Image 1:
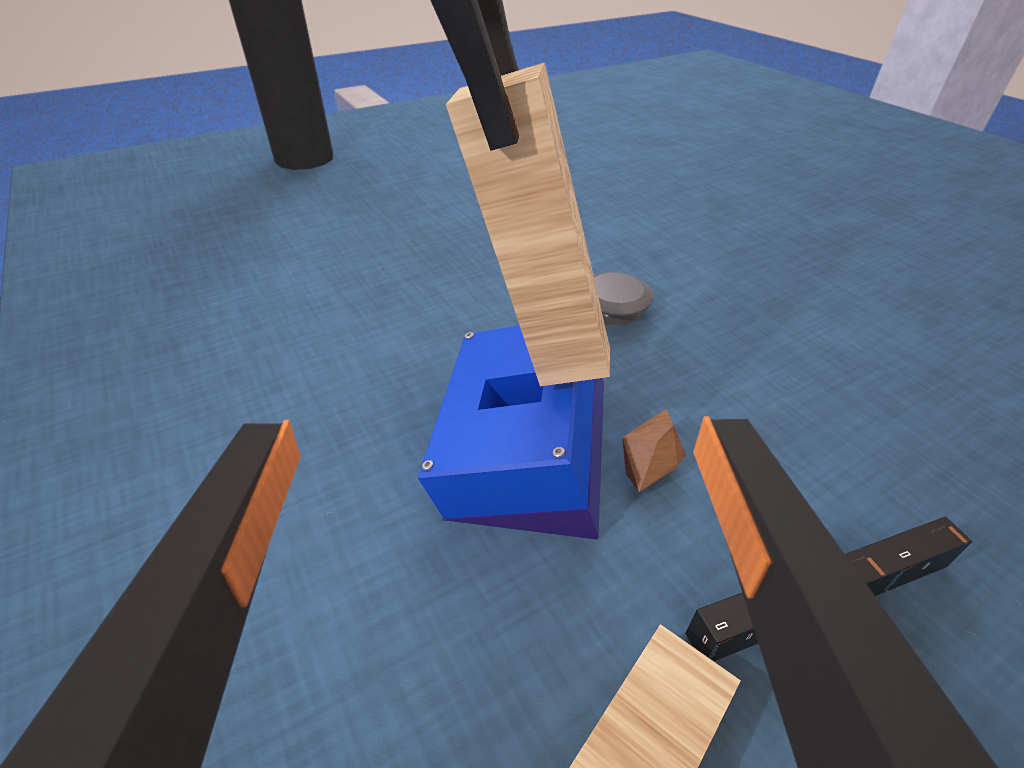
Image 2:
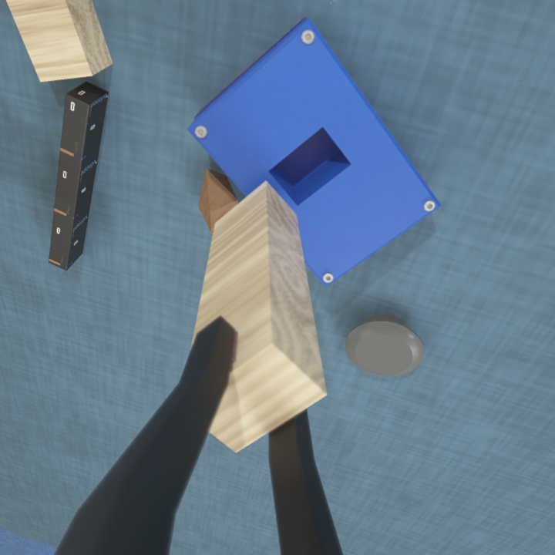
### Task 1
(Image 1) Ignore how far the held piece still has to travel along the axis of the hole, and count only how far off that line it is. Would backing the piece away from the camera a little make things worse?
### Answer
No
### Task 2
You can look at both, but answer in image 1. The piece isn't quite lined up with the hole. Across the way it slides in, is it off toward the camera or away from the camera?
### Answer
toward
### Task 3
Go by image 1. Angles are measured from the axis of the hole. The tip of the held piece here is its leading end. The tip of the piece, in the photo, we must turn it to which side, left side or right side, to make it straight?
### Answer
right
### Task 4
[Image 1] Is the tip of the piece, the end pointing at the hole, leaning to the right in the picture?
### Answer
No
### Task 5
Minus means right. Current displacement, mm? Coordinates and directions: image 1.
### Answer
-37 mm
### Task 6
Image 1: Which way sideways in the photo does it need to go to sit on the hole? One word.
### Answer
left
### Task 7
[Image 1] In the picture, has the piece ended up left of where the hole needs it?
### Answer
No
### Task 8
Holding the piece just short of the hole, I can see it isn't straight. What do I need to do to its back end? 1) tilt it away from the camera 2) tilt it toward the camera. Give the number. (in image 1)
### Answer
2
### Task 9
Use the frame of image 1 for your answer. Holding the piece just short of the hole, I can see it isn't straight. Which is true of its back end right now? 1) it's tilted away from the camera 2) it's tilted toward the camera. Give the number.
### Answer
1
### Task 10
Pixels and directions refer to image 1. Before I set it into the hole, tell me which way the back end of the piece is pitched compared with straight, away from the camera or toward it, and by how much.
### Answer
Away from the camera by 2°
